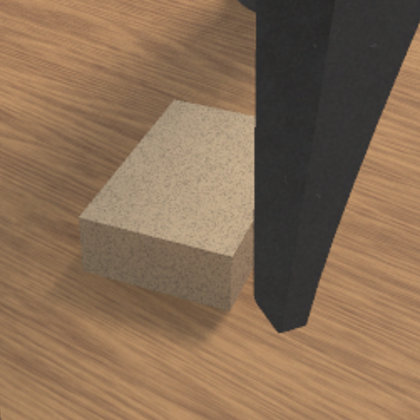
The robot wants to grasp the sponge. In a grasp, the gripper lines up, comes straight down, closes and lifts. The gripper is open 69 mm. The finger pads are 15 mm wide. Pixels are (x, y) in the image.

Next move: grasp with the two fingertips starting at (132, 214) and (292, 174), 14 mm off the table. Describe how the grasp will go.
A finger hits the sponge on the way in.
